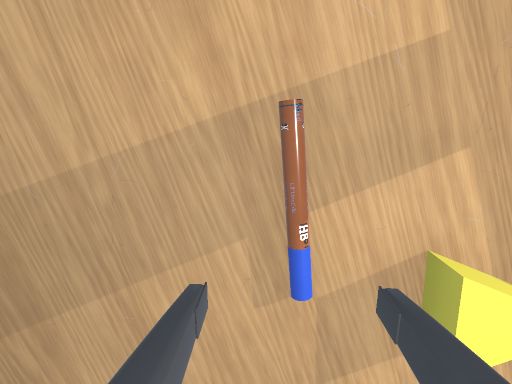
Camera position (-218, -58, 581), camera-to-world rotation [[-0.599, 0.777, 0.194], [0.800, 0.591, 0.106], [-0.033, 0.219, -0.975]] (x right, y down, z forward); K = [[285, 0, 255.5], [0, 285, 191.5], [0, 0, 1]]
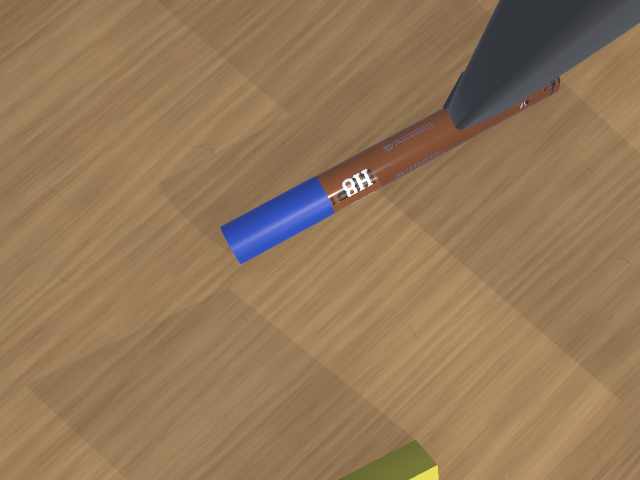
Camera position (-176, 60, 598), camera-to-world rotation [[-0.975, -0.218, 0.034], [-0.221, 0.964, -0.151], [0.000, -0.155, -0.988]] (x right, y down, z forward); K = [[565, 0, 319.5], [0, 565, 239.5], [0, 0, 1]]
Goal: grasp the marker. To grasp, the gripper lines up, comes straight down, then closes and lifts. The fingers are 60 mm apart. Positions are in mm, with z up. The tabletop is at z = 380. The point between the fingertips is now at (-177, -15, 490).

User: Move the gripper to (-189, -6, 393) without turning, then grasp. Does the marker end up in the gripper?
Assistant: No

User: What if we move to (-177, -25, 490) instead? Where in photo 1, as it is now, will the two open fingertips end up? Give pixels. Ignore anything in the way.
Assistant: (185, 280) and (356, 283)

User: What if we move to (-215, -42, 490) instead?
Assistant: (206, 163) and (395, 165)

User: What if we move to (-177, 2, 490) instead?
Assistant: (246, 321) and (413, 325)

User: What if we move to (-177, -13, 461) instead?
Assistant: (224, 261) and (356, 264)
